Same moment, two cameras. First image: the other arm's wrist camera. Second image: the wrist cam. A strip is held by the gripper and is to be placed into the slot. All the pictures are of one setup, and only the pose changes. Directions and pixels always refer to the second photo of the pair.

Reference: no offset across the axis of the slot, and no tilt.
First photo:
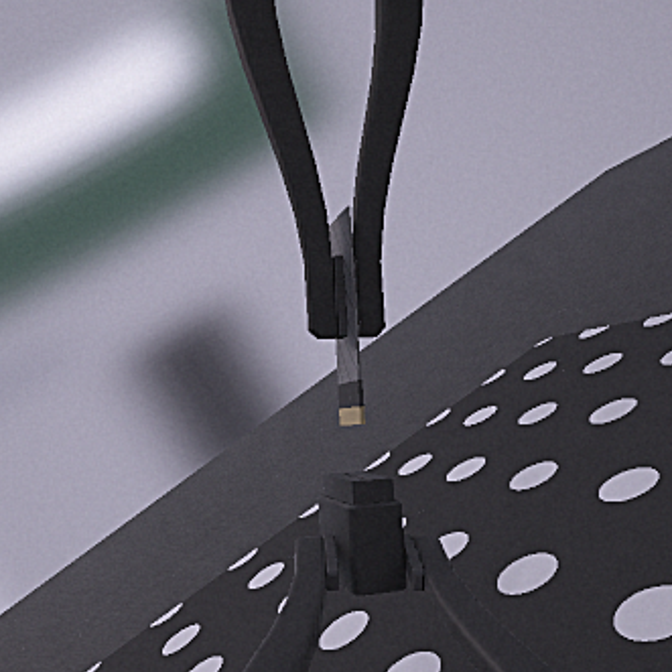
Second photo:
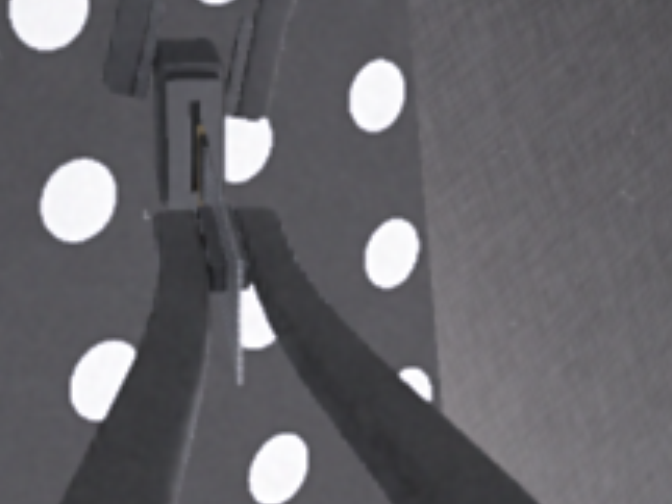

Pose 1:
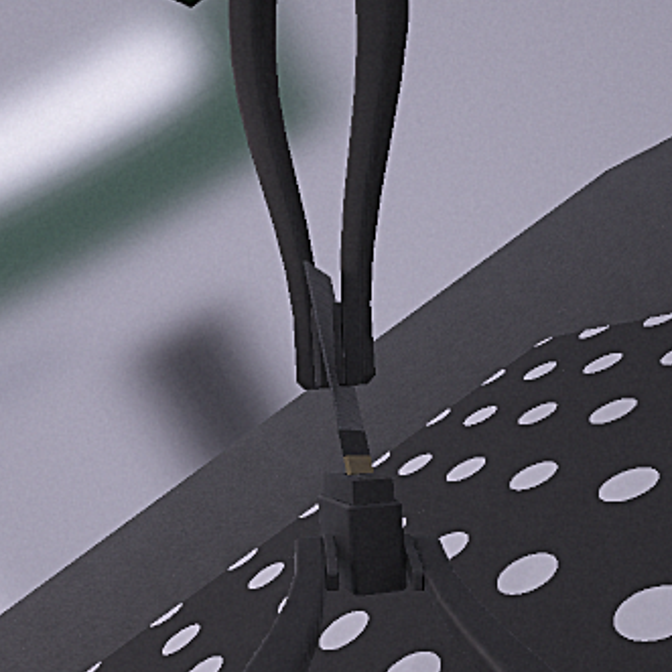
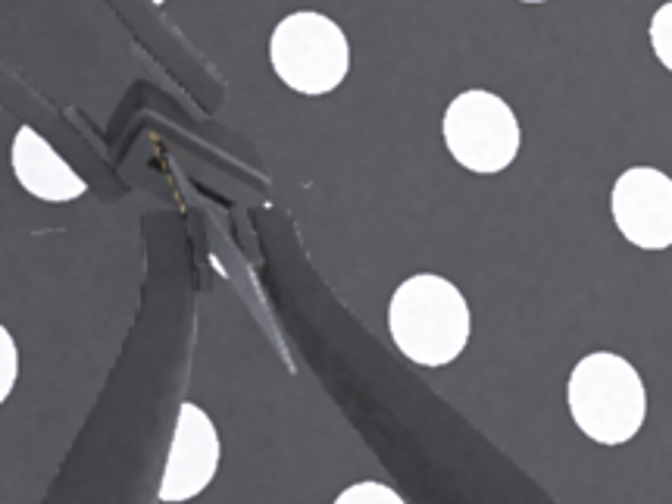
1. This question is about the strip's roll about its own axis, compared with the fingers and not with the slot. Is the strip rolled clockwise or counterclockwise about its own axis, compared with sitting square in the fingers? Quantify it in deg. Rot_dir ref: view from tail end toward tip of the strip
counterclockwise, 21.3 degrees

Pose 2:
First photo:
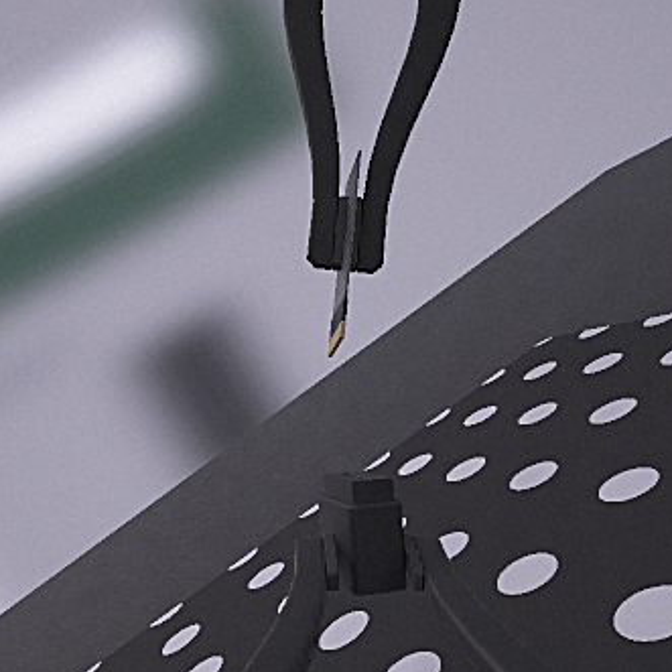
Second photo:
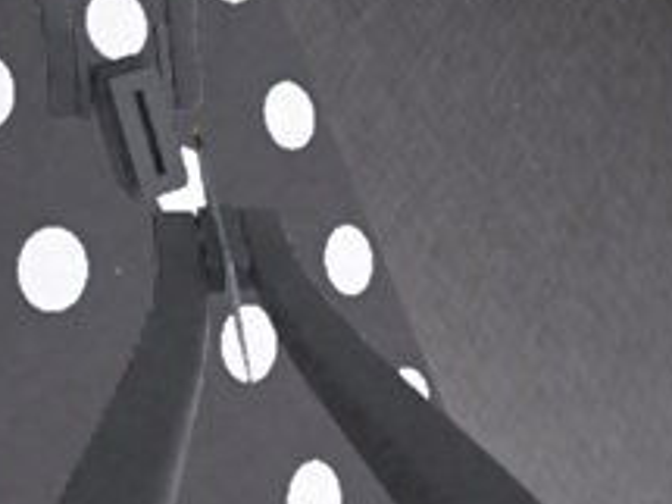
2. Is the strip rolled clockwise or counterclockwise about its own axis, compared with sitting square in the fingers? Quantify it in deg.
counterclockwise, 8.3 degrees
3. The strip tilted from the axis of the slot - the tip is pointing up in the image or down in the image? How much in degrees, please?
up, 13.0 degrees

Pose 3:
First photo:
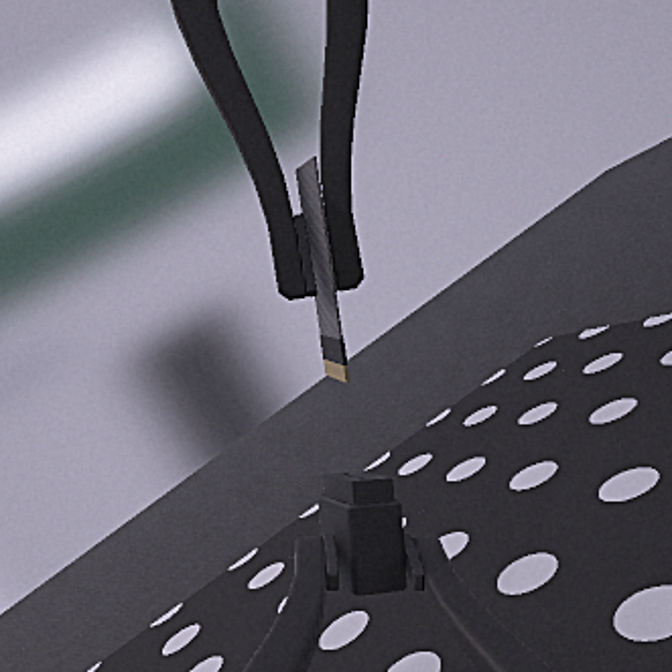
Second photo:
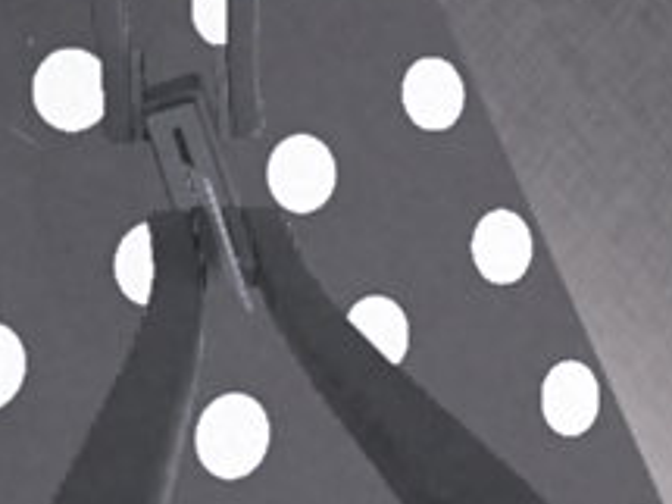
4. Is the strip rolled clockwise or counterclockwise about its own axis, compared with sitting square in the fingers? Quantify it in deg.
counterclockwise, 16.2 degrees
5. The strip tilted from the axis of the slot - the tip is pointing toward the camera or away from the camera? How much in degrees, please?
away, 13.5 degrees
